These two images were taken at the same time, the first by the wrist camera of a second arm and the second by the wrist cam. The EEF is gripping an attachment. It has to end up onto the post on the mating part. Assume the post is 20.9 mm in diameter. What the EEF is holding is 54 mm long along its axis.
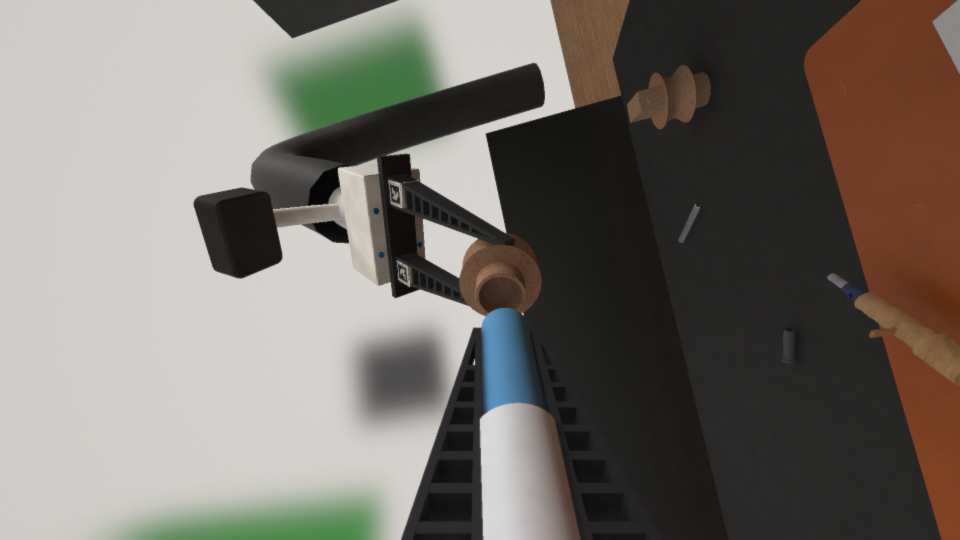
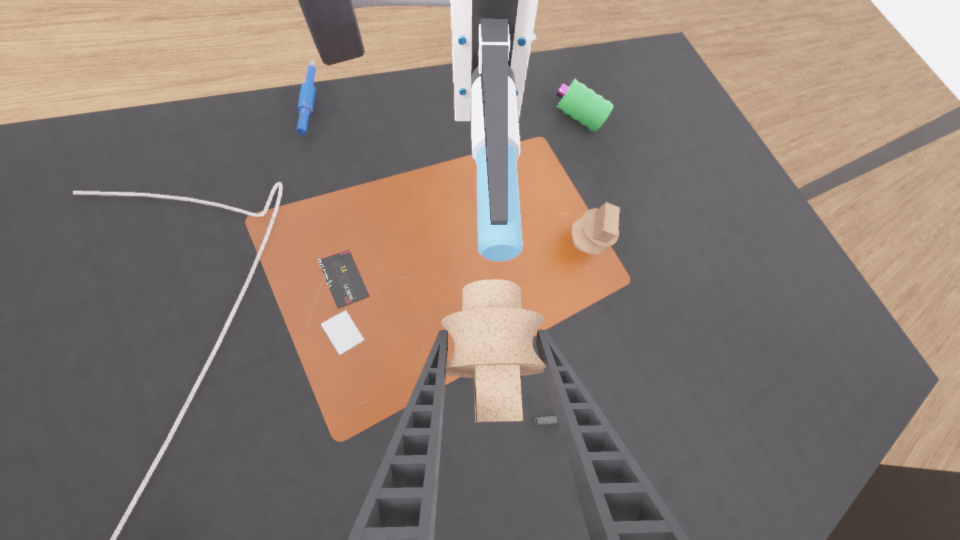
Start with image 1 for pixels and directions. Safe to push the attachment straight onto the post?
Not yet. Shift the attachment 0.49 cm away from the viewer. Then push it straight on.
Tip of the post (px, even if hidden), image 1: [504, 325]
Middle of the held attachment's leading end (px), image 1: [500, 296]
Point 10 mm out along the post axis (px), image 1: [503, 314]
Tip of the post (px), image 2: [500, 253]
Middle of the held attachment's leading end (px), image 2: [491, 289]
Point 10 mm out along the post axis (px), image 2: [501, 272]
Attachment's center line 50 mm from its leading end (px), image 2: [495, 410]
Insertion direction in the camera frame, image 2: [-0.02, -0.91, 0.42]
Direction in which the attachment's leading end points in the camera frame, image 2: [-0.02, -0.92, 0.39]
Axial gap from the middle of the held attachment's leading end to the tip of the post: 1.85 cm
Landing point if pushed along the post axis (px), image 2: [490, 252]
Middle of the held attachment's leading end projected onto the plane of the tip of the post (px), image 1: [502, 316]

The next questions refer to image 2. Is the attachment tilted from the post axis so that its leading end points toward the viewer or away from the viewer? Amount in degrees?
Toward, 2 degrees

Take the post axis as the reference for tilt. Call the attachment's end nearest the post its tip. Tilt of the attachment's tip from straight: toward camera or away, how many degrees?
Toward, 2°

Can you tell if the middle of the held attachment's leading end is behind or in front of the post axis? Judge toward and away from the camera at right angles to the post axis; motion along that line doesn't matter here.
In front

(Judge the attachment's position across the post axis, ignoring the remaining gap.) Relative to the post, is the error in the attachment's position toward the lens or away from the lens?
Toward the lens
